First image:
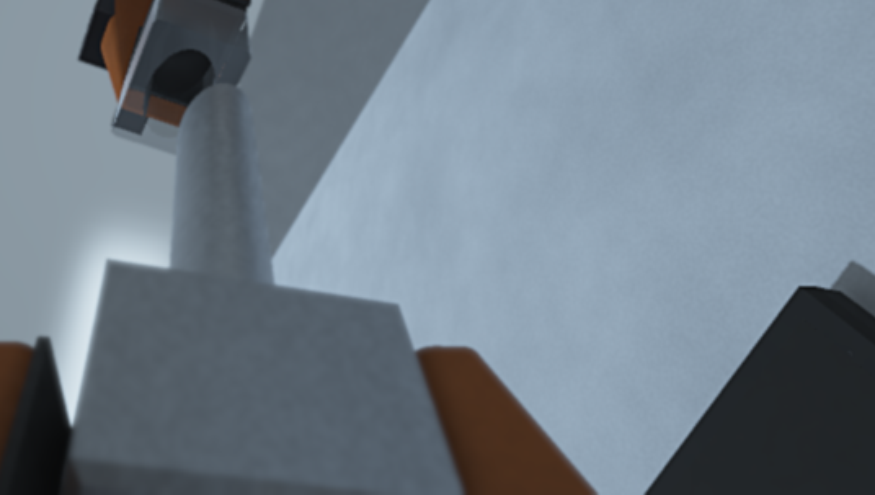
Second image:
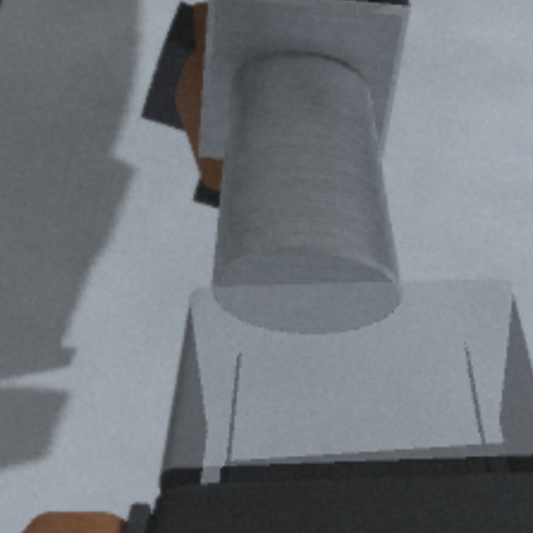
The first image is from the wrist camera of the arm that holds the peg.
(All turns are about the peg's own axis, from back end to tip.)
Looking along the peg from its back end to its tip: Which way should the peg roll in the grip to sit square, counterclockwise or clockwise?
counterclockwise
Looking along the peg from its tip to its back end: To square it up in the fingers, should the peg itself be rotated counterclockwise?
no
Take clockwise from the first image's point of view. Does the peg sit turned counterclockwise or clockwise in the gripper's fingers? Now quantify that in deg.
14 deg clockwise
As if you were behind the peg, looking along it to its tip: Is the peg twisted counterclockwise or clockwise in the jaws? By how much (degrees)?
14 deg clockwise
